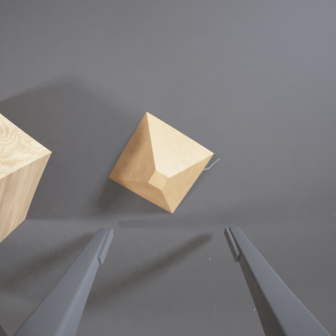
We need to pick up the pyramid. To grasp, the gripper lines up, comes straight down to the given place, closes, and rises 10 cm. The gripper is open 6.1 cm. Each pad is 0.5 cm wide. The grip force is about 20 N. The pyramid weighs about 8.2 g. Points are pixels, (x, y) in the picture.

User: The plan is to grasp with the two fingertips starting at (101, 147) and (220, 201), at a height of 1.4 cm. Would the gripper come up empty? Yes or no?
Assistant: Yes
